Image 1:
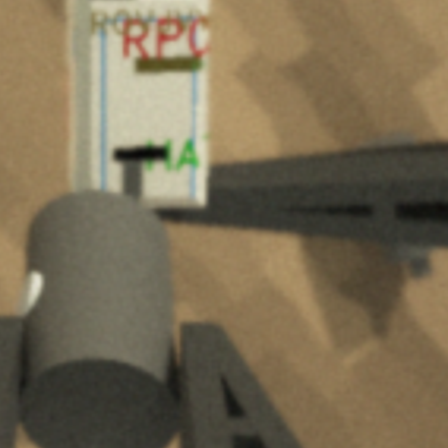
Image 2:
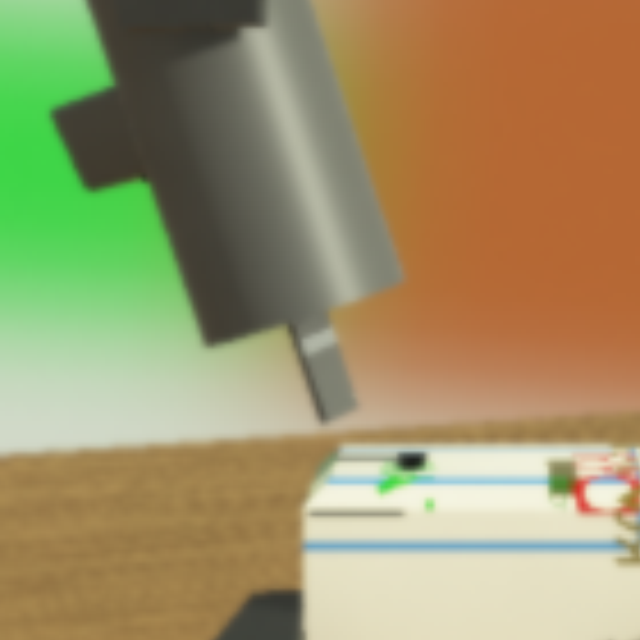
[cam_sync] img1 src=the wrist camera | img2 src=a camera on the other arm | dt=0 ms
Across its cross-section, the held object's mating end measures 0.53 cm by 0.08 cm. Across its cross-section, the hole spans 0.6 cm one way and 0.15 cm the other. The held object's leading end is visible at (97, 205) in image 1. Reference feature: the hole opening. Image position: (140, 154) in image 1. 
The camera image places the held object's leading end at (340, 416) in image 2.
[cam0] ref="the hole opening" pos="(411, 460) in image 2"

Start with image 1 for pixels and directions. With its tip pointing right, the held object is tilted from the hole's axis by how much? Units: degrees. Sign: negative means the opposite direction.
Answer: 9
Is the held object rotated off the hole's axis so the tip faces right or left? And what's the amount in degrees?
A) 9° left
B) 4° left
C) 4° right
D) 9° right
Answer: D
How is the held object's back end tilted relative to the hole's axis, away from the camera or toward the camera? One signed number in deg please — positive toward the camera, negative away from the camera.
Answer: -16
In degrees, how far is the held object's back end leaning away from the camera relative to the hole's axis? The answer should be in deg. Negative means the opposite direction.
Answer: 16
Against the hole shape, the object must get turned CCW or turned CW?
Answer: CCW
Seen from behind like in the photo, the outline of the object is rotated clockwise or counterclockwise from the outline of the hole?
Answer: clockwise
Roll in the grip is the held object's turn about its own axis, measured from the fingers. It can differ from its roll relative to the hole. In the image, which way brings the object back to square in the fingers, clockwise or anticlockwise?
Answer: anticlockwise
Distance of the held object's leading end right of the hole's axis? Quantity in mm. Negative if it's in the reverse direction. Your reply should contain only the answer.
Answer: -6
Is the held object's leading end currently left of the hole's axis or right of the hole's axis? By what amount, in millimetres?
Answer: Left, 6 mm
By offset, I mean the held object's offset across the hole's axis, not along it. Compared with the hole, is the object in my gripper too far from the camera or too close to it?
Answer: It's too far from the camera.
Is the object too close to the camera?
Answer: No.
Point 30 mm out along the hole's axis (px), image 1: (172, 236)
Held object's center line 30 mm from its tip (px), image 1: (99, 382)
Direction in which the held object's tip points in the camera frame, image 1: [0.01, -0.60, 0.80]
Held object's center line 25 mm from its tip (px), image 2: (222, 69)
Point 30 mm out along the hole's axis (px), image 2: (407, 8)
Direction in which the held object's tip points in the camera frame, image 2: [0.31, 0.94, 0.13]
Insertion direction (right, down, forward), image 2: [0.00, 0.98, 0.21]
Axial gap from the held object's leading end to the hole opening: 2 mm
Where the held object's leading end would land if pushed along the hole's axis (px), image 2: (340, 446)
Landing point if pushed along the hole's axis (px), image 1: (96, 199)
